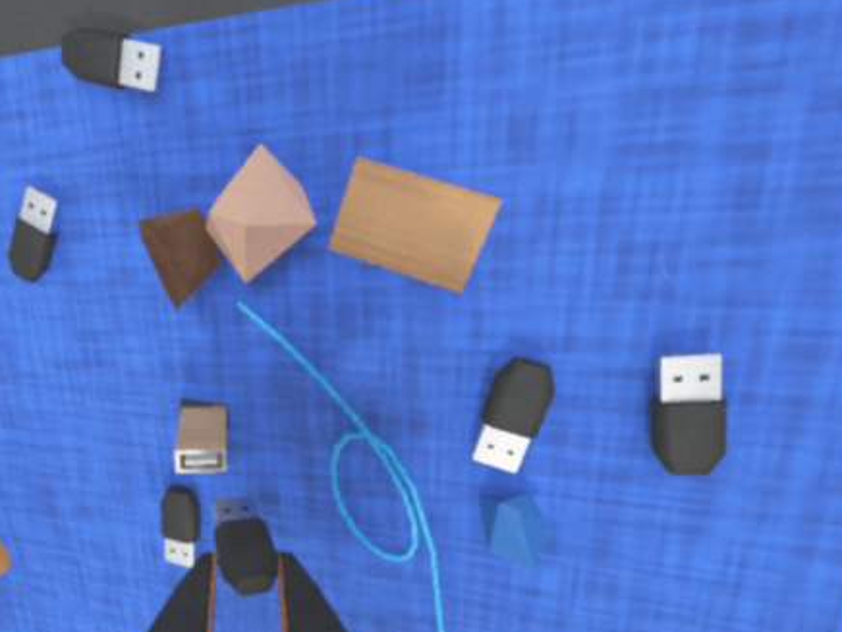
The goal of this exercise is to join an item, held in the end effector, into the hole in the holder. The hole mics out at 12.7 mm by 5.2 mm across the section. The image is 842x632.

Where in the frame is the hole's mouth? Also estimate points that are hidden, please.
(200, 461)

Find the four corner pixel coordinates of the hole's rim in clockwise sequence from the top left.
(179, 454), (222, 453), (222, 468), (179, 469)

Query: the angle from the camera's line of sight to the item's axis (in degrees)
38

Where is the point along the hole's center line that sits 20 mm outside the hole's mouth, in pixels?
(197, 503)

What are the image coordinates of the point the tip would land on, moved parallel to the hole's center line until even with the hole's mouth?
(232, 495)

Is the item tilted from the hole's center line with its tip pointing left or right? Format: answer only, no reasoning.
left

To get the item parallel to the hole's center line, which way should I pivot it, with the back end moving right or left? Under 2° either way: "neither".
left

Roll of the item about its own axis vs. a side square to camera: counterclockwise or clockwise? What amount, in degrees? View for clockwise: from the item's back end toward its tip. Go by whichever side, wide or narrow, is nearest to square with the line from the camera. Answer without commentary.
12° clockwise

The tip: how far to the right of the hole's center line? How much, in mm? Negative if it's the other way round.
+9.7

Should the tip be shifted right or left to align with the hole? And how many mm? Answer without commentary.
9.7 mm left

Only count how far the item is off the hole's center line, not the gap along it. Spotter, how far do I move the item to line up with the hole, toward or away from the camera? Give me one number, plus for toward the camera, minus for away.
+12.0 mm

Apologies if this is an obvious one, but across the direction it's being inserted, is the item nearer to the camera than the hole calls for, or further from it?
further

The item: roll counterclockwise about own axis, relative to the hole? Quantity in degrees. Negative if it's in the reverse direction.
0
